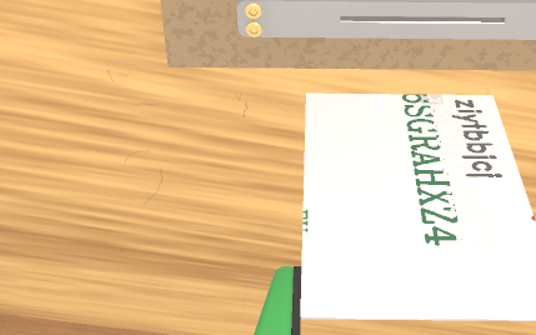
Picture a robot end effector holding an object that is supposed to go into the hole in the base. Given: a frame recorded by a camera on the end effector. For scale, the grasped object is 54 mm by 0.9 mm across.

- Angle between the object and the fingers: 0.1°
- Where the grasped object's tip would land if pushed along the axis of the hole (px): x=388, y=24
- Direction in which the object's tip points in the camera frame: [0.00, -0.59, 0.81]
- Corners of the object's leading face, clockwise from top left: x=310, y=92, x=487, y=94, x=487, y=97, x=310, y=95
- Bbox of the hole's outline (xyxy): [342, 17, 502, 22]
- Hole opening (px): x=422, y=20

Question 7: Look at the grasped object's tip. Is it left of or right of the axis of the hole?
Left

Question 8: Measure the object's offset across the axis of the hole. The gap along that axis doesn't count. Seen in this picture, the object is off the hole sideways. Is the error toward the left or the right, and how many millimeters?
Toward the left, 11 mm

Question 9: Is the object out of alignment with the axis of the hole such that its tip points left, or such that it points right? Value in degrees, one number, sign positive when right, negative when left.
0.0

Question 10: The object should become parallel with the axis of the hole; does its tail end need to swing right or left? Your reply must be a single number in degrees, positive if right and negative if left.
0.0
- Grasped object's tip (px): x=399, y=95
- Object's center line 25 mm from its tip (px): x=407, y=144
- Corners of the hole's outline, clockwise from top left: x=343, y=17, x=502, y=18, x=501, y=22, x=342, y=21

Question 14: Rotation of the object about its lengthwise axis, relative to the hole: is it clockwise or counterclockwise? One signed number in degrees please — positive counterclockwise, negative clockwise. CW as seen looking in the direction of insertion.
0.0

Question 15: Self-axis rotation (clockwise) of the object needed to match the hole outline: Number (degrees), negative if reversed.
0.0
